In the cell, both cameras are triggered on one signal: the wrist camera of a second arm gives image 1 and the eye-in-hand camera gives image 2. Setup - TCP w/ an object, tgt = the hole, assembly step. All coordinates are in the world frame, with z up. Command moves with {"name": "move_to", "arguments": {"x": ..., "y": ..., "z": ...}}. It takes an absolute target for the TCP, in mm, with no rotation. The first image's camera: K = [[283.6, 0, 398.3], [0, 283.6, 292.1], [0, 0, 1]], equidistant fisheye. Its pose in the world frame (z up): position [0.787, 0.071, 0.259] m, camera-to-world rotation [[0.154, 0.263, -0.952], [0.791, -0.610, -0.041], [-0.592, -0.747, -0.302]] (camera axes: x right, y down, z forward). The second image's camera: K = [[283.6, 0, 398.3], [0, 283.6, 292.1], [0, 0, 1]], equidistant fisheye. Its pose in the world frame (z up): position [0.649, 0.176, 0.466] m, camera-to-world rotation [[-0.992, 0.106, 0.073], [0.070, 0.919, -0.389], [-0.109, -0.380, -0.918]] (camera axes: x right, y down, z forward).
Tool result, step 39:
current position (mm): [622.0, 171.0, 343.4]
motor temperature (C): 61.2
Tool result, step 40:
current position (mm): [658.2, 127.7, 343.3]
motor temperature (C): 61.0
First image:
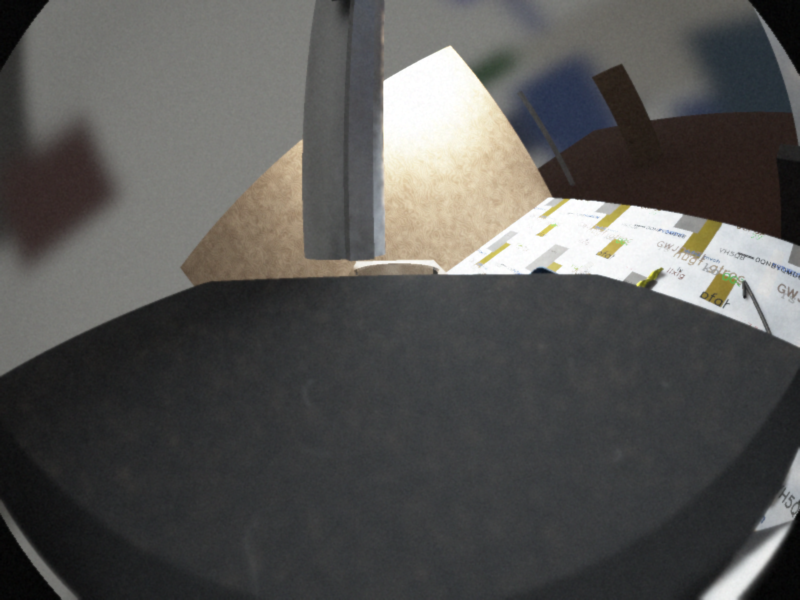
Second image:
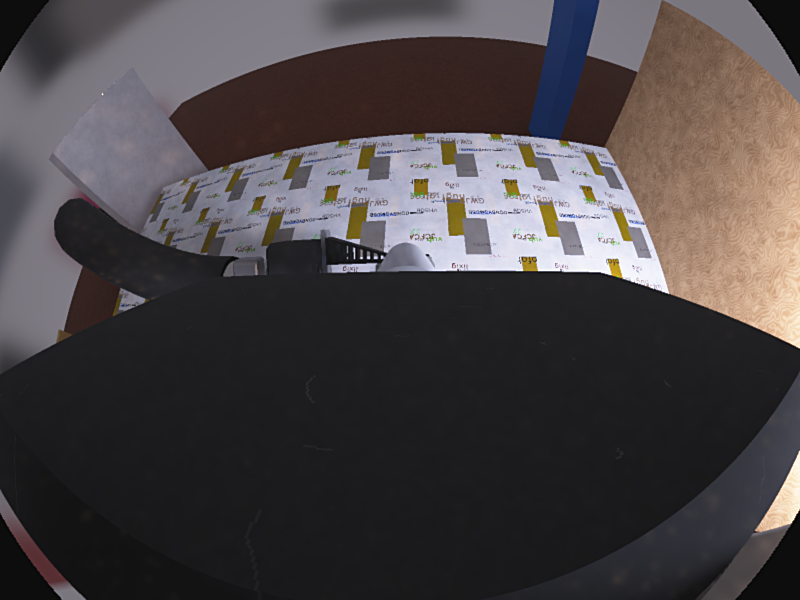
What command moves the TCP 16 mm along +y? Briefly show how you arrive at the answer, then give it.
Now at [658.2, 127.7, 343.3]
Move by [0.0, 16.0, 0.0]
x: 658.2 + 0.0 = 658.2
y: 127.7 + 16.0 = 143.7
z: 343.3 + 0.0 = 343.3
Answer: {"name": "move_to", "arguments": {"x": 658.2, "y": 143.7, "z": 343.3}}
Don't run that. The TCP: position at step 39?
[622.0, 171.0, 343.4]
